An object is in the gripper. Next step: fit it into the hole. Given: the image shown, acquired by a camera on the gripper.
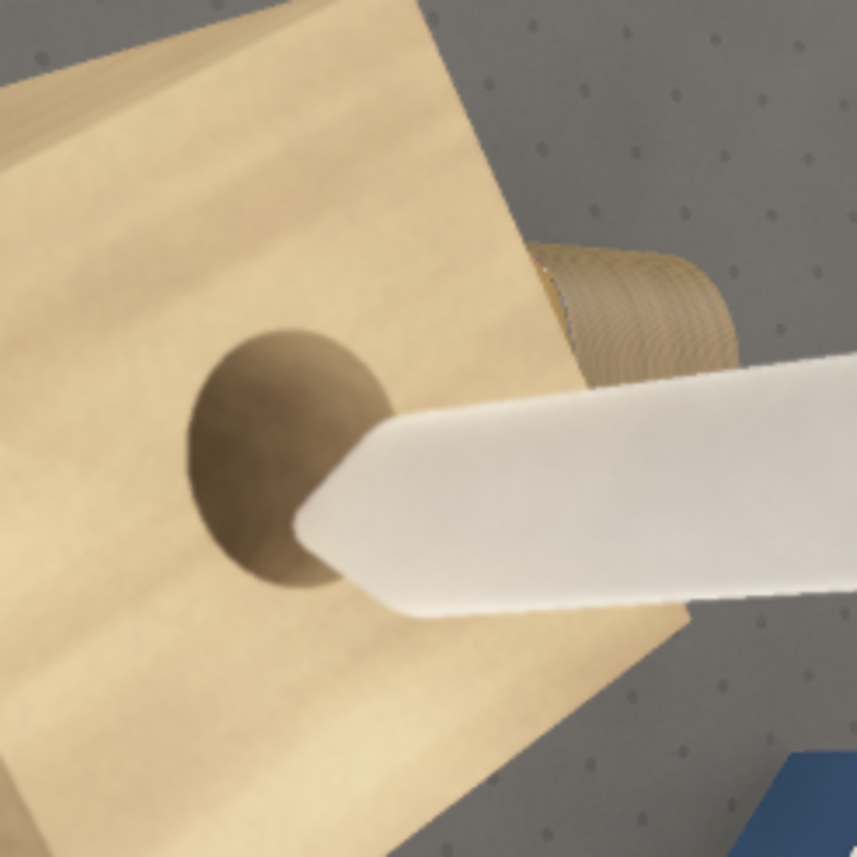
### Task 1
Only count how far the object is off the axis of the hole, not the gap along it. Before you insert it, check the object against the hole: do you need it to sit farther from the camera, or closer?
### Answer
Farther

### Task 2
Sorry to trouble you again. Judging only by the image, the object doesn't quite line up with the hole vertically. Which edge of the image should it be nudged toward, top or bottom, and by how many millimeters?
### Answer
Top, 3.4 mm
